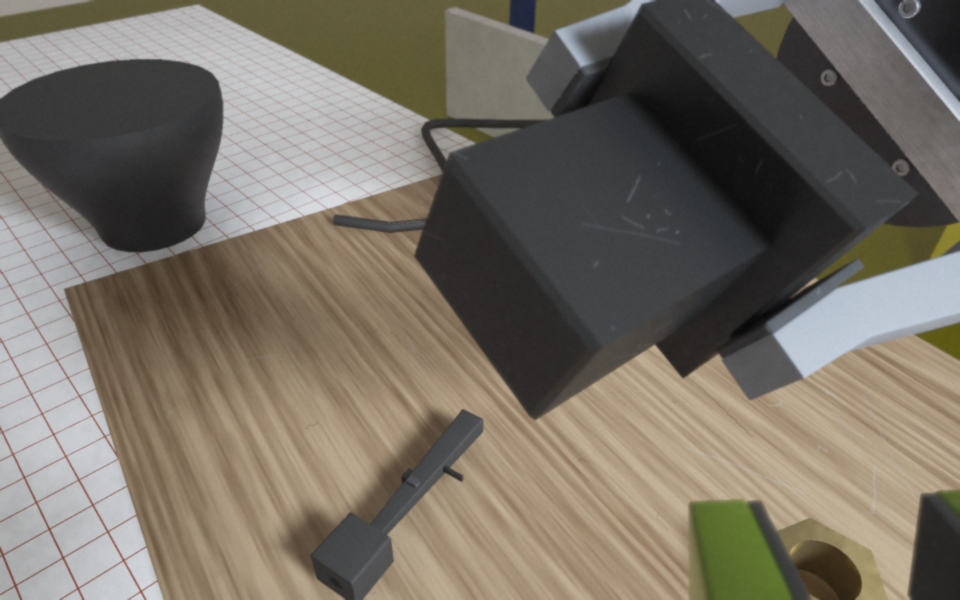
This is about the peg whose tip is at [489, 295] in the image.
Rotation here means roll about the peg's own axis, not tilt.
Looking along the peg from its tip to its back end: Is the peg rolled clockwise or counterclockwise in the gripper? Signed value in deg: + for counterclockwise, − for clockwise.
+8
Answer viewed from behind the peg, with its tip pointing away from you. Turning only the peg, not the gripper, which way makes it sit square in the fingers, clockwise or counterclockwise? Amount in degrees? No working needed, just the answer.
counterclockwise, 8°
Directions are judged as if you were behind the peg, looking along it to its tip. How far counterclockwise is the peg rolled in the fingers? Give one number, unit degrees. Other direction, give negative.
-8
